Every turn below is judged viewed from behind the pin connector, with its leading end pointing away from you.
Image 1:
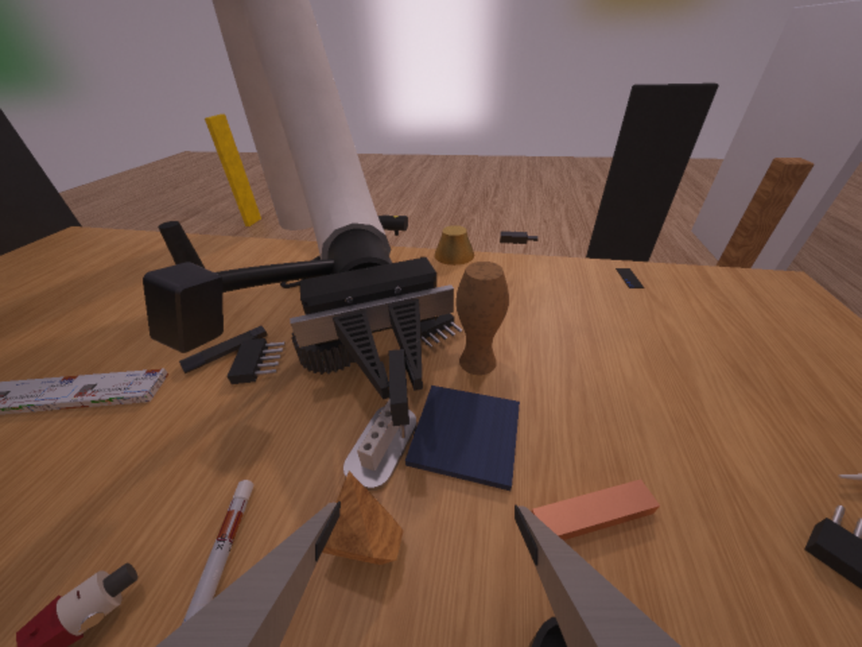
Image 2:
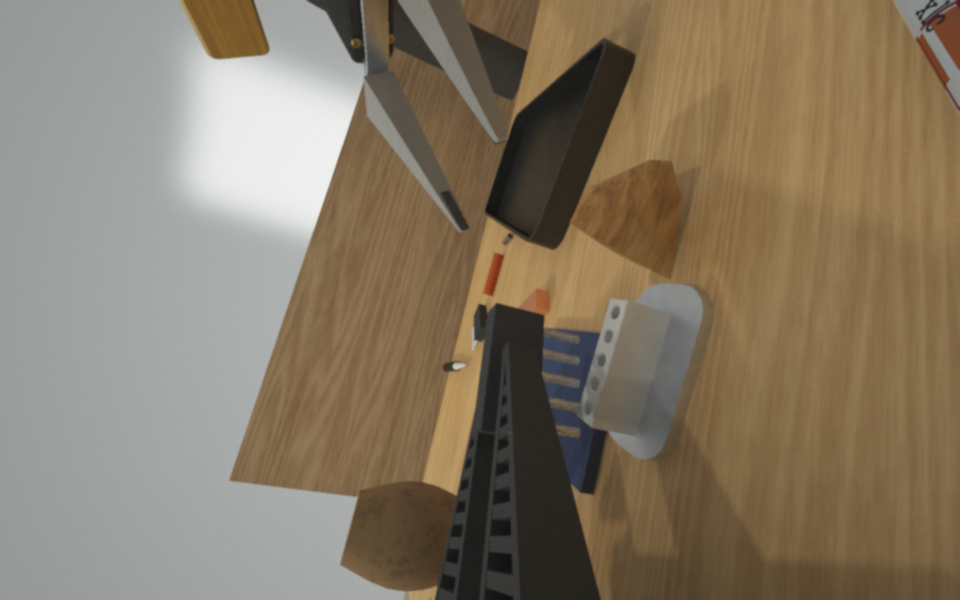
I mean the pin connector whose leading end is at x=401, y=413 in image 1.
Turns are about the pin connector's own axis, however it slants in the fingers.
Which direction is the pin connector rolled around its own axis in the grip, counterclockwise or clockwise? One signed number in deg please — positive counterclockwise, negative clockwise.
-12
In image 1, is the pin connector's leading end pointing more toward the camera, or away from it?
away
